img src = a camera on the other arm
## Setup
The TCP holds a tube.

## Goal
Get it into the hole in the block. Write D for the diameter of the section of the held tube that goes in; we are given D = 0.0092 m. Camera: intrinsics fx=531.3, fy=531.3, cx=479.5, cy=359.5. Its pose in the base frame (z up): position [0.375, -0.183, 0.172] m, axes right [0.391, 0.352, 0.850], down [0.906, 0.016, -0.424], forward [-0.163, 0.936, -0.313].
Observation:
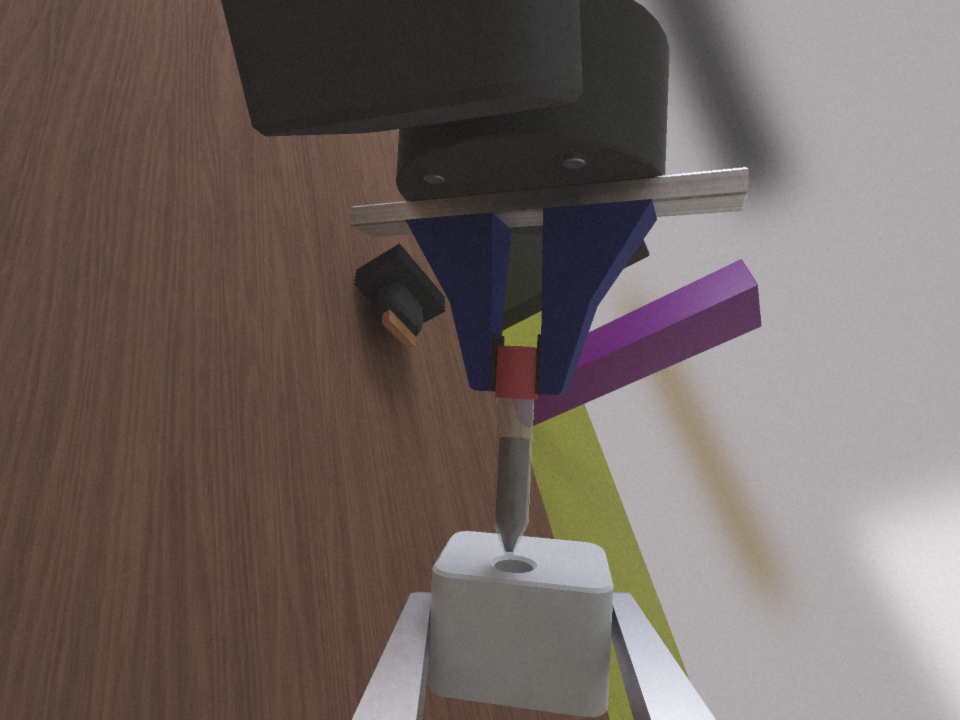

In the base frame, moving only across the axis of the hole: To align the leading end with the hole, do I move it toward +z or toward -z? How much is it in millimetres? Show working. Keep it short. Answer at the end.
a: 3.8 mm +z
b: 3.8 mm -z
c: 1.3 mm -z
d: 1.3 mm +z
Move to the right ≈ 1.4 mm, along [0.45, 0.28, 0.85]
Move further from the camera ≈ -0.5 mm, along [-0.13, 0.96, -0.25]
z: 1.4 × 0.85 + -0.5 × -0.25 = 1.3 mm
=> d

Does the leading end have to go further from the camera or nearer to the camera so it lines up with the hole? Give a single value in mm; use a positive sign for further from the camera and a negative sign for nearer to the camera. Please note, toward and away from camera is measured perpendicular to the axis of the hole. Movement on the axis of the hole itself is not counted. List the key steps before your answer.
Leading end at (508, 554), hole at (513, 563)
Gap along the axis ≈ 2.1 mm
Pushed straight in, it lands at (508, 562)
Its miss has a component of 0.8 px further from the camera
Scale that way ≈ 1.49 px/mm
Offset = 0.8 / 1.49 = 0.5 mm
=> -0.5

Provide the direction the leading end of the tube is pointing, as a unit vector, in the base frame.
[0.89, -0.05, -0.45]

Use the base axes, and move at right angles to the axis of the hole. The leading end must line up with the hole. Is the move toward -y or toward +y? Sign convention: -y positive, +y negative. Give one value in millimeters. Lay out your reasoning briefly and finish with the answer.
Move to the right ≈ 1.4 mm, along [0.45, 0.28, 0.85]
Move further from the camera ≈ -0.5 mm, along [-0.13, 0.96, -0.25]
y: 1.4 × 0.28 + -0.5 × 0.96 = -0.1 mm
=> 0.1

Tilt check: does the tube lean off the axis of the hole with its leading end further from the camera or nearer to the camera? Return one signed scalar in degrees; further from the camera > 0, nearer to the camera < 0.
-3

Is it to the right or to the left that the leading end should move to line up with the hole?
Right

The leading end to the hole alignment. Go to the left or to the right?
Right
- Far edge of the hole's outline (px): (514, 556)
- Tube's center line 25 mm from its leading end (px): (513, 455)
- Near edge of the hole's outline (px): (513, 571)
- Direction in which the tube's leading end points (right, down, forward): [-0.05, 1.00, -0.05]
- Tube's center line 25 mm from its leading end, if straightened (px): (513, 455)
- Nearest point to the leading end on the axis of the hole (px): (514, 555)
